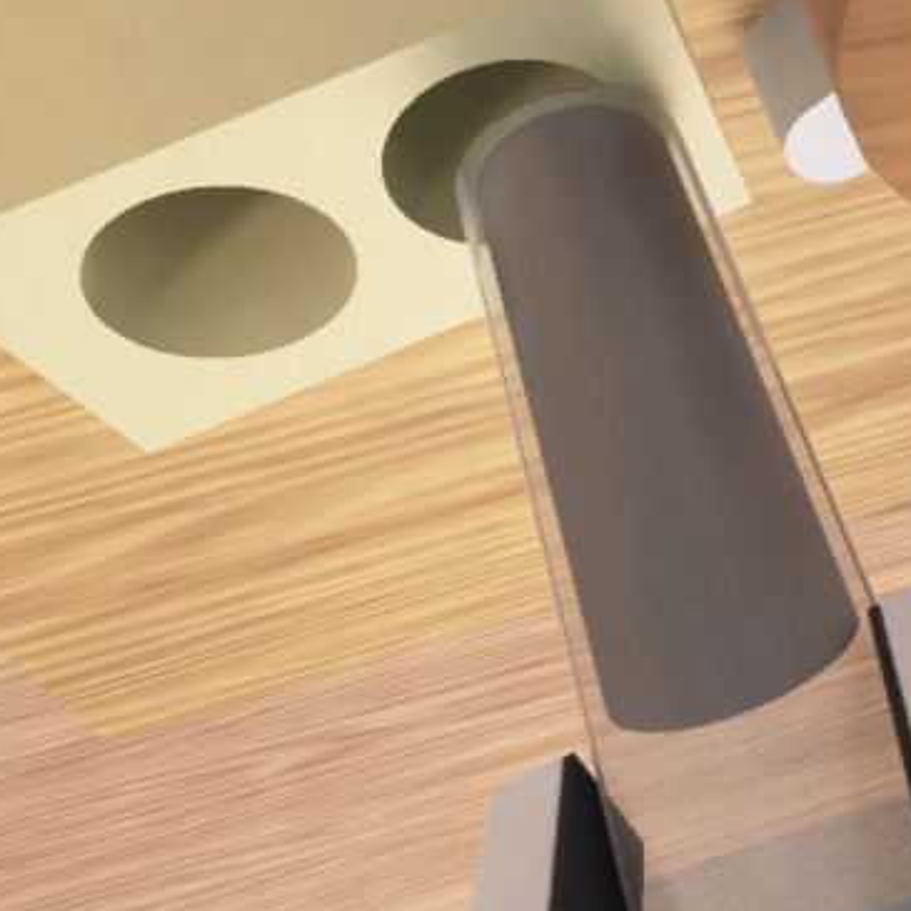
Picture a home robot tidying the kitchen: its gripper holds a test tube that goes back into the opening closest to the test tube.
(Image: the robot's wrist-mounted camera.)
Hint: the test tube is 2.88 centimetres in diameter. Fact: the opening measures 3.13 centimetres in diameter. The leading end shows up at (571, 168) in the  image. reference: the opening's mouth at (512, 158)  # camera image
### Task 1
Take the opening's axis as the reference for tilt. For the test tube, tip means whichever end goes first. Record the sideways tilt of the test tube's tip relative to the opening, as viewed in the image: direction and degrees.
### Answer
Left, 2°
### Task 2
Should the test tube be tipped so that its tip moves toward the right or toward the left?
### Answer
Its tip should move toward the right.
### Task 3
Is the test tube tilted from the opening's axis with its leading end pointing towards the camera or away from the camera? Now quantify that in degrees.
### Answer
towards, 2°
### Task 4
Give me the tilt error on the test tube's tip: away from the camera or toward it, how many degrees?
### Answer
Toward the camera, 2°
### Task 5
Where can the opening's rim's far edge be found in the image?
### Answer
(535, 240)
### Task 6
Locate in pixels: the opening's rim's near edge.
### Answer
(486, 63)
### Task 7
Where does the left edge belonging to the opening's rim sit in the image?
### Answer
(385, 188)
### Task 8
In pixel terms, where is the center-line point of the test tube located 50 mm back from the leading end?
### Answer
(685, 513)
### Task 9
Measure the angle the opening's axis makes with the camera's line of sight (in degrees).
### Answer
43°
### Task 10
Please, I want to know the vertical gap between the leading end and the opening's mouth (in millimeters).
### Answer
3 mm
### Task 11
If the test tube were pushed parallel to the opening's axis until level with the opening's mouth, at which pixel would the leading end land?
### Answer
(567, 154)
